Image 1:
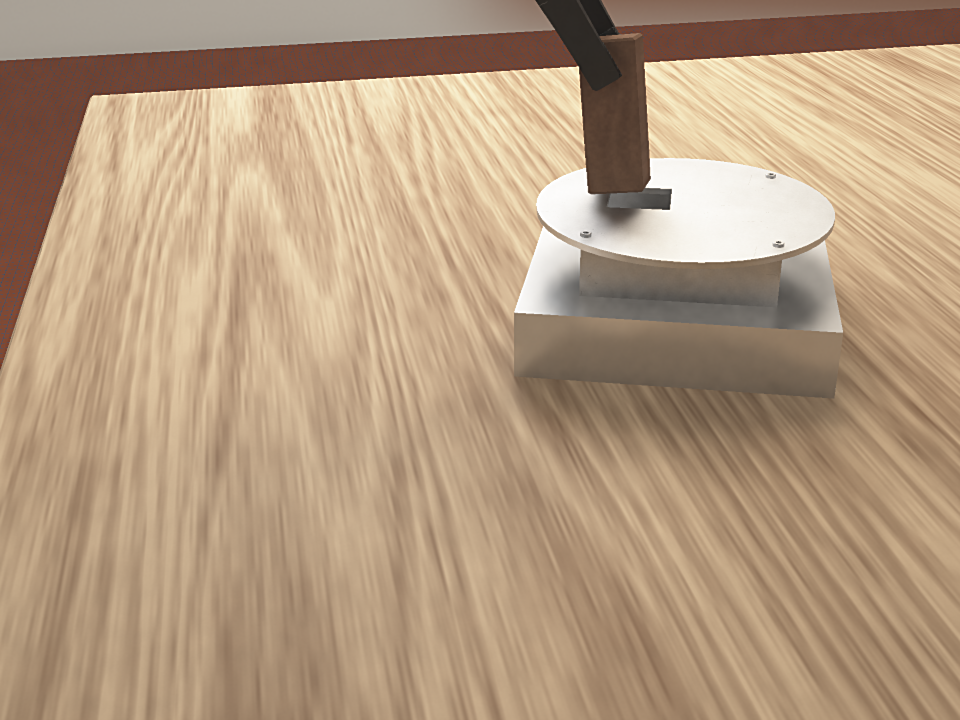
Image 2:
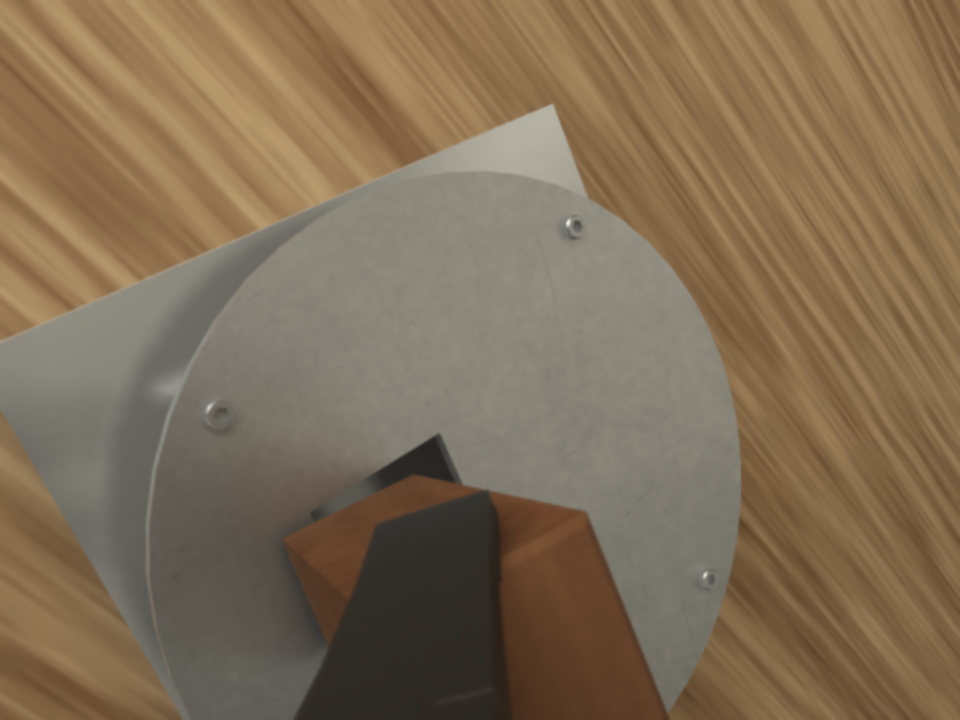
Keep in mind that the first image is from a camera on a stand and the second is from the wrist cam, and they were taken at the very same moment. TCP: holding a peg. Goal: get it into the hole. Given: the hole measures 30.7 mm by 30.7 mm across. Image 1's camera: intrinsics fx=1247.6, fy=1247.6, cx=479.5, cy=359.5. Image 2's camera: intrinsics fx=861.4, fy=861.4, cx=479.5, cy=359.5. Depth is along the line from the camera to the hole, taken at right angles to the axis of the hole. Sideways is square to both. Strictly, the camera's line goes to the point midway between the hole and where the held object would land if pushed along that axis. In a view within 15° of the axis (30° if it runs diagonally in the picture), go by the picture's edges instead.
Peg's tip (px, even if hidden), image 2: (376, 570)
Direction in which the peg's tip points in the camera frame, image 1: [0.10, 0.95, 0.31]
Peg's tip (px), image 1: (619, 188)
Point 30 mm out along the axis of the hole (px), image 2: (486, 571)
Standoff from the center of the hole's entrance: 4.5 mm
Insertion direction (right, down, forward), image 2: [-0.51, -0.02, 0.86]
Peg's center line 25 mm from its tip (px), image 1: (616, 137)
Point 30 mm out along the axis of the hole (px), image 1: (642, 139)

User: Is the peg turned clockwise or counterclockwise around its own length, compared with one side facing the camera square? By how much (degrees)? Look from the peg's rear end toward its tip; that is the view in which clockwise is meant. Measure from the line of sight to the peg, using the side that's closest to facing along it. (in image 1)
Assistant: 9.4° clockwise

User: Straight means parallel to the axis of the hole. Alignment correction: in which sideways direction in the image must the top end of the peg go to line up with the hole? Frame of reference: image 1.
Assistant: Right

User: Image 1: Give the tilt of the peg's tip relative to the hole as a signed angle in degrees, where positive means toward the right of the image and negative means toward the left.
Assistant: +6.0°
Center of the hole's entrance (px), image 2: (408, 537)

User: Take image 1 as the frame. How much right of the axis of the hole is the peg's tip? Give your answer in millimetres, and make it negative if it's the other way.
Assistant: -10.1

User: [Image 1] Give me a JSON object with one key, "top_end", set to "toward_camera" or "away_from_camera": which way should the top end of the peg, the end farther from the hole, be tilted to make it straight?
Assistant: {"top_end": "toward_camera"}

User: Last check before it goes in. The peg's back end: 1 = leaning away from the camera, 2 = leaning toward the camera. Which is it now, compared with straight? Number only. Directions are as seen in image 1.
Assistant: 1
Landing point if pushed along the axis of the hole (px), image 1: (619, 196)
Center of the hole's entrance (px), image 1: (639, 197)
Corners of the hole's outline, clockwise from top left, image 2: (309, 512), (439, 432), (496, 558), (376, 645)

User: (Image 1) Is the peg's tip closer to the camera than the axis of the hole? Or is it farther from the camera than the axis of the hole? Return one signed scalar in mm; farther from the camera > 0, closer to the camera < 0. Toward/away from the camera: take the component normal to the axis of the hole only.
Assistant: 0.5

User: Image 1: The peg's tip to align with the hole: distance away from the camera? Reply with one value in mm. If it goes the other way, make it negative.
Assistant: -0.5

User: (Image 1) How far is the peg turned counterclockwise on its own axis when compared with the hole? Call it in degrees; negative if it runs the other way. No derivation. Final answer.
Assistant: -4.7

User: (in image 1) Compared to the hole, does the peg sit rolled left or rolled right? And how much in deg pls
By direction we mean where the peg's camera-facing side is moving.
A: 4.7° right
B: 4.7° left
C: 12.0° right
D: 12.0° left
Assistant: B
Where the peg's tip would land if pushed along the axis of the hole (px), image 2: (366, 564)
